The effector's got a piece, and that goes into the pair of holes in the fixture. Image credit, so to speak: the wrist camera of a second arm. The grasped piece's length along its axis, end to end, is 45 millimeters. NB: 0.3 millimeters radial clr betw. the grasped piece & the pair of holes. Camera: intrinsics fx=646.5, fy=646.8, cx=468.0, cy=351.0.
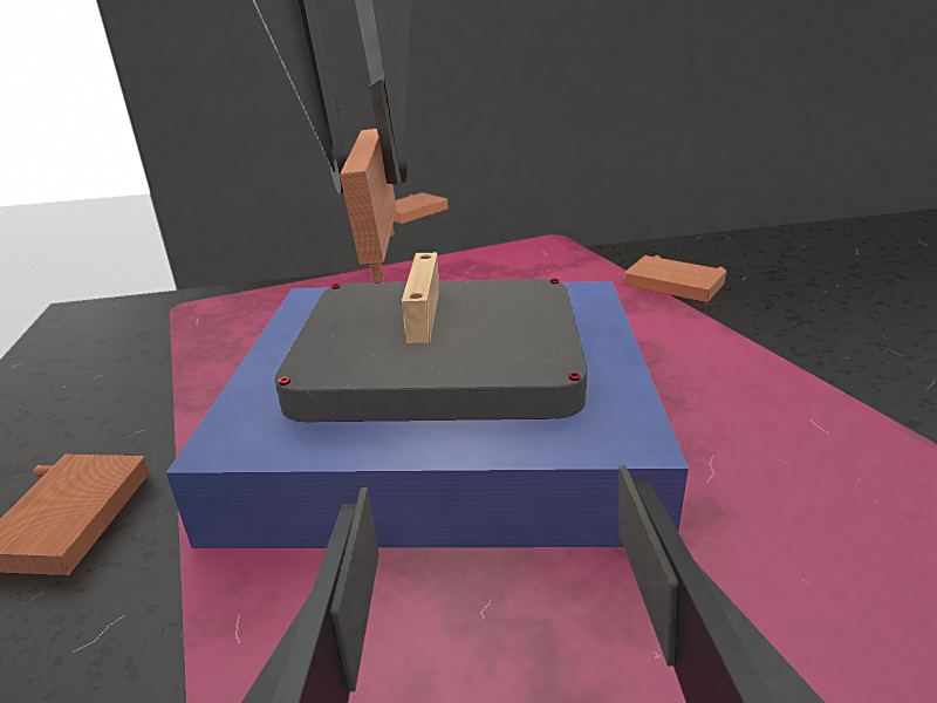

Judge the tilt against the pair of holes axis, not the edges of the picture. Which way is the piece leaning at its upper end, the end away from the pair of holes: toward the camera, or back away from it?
Toward the camera

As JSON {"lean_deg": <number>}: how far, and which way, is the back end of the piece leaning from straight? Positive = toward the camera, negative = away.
{"lean_deg": 5}

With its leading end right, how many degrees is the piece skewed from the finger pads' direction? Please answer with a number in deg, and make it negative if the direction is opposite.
3

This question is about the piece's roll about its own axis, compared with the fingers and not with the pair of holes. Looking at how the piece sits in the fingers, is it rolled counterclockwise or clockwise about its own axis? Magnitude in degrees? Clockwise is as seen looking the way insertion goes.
Clockwise, 22 degrees

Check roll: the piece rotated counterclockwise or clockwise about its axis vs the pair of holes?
Counterclockwise

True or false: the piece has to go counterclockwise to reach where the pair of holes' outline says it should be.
False.

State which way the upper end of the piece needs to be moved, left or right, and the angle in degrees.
Right, 5 degrees

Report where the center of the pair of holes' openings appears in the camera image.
[420, 274]

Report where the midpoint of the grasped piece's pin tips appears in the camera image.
[384, 257]

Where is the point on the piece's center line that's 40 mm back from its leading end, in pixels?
[365, 161]

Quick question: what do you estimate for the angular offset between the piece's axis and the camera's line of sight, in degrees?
66 degrees

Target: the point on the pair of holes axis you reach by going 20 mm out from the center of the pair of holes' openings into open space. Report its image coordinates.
[417, 228]

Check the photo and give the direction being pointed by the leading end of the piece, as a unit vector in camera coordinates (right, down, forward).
[0.11, 0.82, 0.56]

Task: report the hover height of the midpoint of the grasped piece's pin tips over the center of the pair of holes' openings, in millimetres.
8 mm

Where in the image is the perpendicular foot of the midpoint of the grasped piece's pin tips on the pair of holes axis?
[419, 256]

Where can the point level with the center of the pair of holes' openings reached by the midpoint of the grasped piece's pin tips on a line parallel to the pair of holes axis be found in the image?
[386, 275]

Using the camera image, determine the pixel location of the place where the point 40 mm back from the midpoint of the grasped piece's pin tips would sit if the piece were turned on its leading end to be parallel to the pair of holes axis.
[373, 158]
